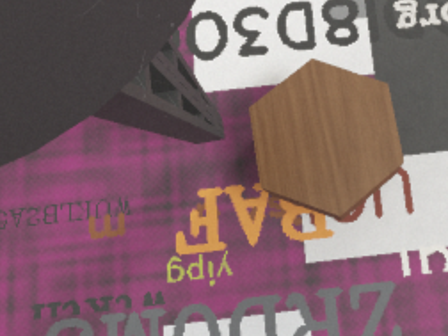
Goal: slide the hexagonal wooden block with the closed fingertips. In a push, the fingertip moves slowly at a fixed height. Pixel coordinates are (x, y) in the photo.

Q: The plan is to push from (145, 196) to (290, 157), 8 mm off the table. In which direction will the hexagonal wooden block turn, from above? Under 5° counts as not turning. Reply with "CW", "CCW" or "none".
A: none
